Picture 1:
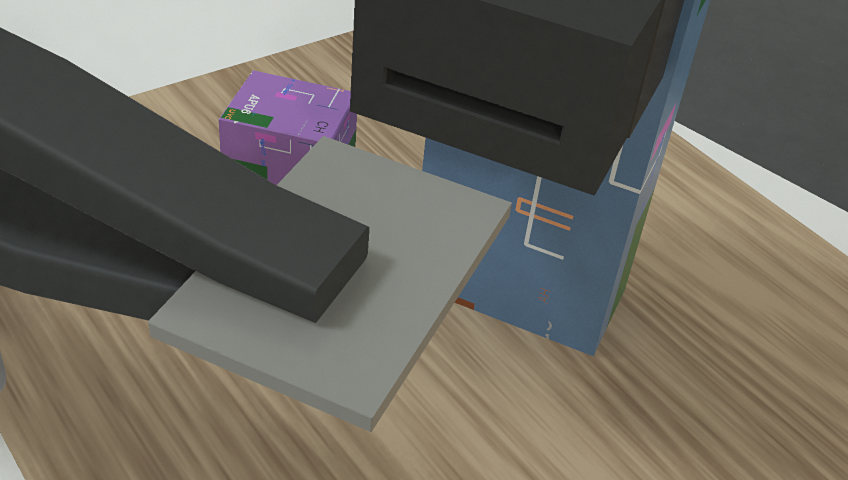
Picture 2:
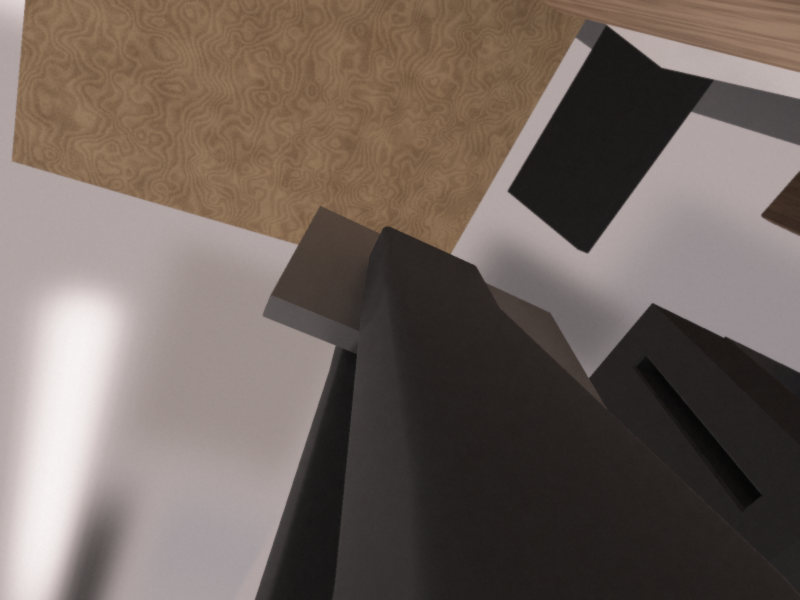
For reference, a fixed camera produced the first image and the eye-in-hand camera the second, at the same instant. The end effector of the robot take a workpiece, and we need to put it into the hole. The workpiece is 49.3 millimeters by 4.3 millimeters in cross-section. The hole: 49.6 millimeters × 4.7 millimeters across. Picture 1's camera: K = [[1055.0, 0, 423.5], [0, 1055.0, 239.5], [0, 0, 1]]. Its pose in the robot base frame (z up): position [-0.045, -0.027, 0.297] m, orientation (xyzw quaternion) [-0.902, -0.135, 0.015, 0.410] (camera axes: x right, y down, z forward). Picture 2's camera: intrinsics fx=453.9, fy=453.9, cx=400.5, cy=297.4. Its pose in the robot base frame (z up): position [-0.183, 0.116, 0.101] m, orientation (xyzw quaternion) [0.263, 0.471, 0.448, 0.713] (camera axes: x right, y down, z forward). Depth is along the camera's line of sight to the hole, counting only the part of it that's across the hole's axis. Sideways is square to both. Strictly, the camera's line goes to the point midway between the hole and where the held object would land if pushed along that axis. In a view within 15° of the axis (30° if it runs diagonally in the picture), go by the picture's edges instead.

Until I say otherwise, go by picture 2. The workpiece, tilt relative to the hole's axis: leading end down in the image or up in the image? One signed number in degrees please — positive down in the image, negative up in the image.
0
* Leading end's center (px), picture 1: (414, 175)
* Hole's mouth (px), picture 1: (470, 105)
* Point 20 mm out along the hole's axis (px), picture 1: (439, 145)
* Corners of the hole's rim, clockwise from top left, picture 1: (385, 69), (561, 127), (558, 142), (384, 84)
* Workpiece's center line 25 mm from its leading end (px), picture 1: (366, 236)
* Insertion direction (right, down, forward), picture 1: [0.42, -0.58, 0.70]
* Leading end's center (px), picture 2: (575, 370)
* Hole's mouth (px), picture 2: (684, 417)
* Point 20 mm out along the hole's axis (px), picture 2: (621, 390)
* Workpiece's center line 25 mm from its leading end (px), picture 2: (486, 331)
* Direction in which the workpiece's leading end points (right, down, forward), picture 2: [0.90, 0.39, 0.21]
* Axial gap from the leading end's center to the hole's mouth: 34 mm
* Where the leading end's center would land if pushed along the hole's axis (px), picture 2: (684, 417)
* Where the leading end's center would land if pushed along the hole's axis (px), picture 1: (470, 105)
